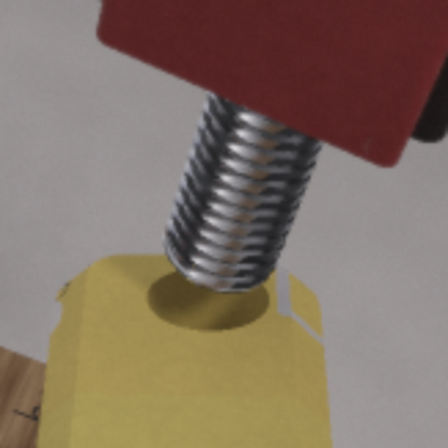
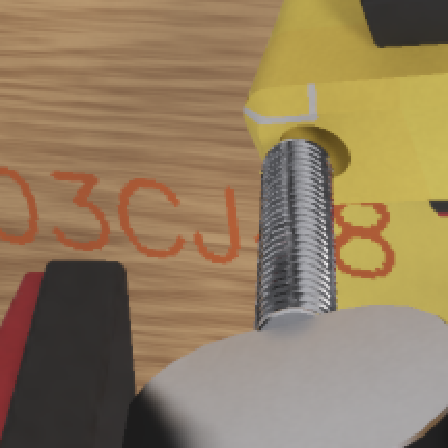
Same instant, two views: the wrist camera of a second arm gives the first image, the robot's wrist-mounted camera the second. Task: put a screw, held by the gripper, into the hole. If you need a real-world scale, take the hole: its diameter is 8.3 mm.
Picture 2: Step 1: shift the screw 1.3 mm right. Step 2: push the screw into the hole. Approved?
No. Swing the screw's back end 9 deg left and 20 deg away from the camera, pivoting on its tip. Then make that move, and push it straight in.
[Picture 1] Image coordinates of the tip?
(219, 250)
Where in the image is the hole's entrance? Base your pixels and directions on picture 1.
(208, 298)
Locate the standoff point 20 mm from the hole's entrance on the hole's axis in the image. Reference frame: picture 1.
(215, 9)
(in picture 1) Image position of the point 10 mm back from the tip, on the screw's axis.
(257, 144)
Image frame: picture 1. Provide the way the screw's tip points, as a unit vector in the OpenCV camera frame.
[-0.24, 0.50, 0.83]
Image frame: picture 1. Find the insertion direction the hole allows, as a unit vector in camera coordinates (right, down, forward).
[-0.03, 0.76, 0.65]
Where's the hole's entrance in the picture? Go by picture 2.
(314, 152)
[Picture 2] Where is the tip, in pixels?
(297, 168)
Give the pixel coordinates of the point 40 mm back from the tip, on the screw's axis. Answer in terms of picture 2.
(295, 390)
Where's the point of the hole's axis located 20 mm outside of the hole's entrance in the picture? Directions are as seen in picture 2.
(269, 288)
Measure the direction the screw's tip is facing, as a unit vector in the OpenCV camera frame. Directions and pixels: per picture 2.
[-0.02, -0.63, 0.78]
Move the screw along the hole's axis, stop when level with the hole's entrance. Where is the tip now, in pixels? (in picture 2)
(303, 148)
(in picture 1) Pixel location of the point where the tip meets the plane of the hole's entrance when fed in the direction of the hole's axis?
(218, 290)
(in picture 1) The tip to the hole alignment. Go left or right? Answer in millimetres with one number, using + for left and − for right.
0.6
